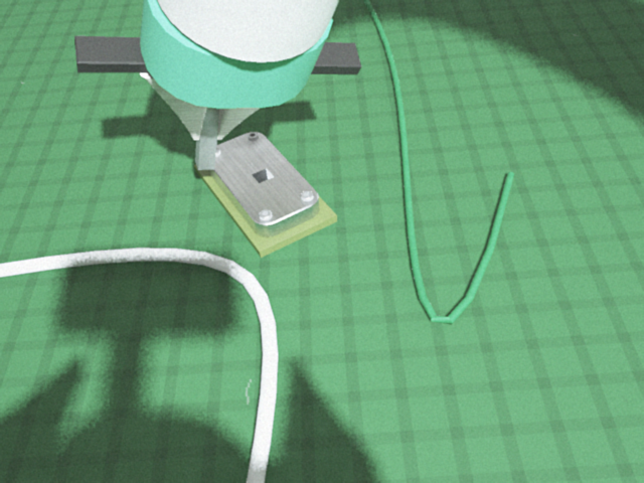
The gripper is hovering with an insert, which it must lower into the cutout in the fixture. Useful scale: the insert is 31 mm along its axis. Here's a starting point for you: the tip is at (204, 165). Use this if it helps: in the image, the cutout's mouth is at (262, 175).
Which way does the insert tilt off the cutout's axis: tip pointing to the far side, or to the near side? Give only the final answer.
near side
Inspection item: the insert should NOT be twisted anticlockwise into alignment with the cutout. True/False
False
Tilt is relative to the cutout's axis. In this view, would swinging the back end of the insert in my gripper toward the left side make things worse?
No
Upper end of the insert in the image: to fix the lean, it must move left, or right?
left
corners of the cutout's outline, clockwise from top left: (251, 174), (266, 168), (273, 177), (258, 183)
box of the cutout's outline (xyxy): [251, 168, 273, 183]
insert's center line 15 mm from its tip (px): (206, 135)
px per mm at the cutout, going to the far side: 1.4
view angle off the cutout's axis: 50.5°
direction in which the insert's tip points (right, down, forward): [-0.16, 0.78, 0.60]
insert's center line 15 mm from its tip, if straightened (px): (198, 138)
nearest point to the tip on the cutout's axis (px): (259, 160)
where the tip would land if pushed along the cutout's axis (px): (208, 180)
